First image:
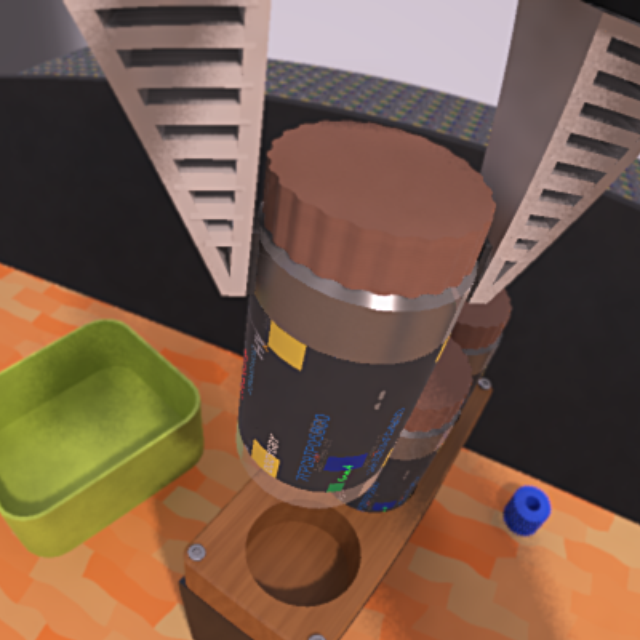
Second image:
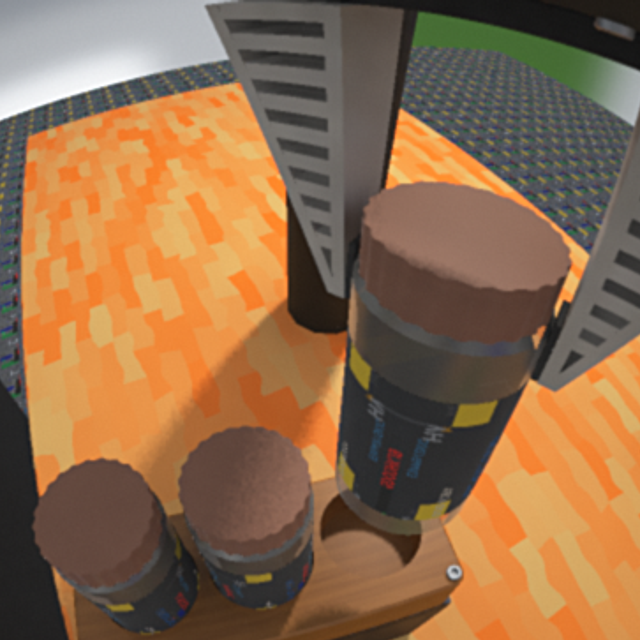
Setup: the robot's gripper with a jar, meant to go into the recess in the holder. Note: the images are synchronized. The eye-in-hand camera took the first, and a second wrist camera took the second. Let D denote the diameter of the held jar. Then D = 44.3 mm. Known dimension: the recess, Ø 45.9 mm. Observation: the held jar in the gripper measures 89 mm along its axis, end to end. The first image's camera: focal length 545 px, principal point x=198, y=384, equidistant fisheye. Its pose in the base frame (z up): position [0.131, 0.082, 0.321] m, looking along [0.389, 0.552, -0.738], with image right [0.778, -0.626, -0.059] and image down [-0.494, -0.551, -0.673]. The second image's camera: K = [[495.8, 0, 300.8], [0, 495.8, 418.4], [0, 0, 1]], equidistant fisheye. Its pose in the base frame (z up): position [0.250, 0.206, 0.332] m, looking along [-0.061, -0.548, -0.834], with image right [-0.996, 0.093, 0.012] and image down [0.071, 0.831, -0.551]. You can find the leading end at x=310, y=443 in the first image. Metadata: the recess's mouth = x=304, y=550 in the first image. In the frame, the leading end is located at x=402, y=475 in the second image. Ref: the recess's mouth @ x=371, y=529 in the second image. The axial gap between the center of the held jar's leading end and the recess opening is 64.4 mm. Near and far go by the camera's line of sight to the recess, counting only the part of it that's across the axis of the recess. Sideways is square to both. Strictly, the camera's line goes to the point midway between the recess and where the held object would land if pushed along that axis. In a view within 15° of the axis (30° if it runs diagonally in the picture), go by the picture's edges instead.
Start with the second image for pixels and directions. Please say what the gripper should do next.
Move the jar 0.55 cm left and 0.93 cm farther from the camera. Then guide it straight in.

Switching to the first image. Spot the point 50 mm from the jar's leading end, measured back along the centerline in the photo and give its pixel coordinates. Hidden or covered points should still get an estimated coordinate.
x=346, y=322

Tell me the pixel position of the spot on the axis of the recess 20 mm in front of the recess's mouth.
x=313, y=529

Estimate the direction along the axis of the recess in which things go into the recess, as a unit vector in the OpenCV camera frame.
[0.01, 0.64, 0.77]

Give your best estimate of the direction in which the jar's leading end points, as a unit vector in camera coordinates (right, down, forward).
[0.00, 0.62, 0.78]

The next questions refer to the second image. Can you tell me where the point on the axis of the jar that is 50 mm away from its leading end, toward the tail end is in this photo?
x=435, y=365

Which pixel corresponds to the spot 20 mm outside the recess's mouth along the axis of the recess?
x=377, y=508

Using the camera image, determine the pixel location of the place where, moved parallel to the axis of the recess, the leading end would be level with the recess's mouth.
x=377, y=551

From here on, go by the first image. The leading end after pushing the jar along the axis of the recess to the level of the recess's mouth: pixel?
x=283, y=533

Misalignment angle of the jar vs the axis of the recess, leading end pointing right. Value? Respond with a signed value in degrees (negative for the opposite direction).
-1
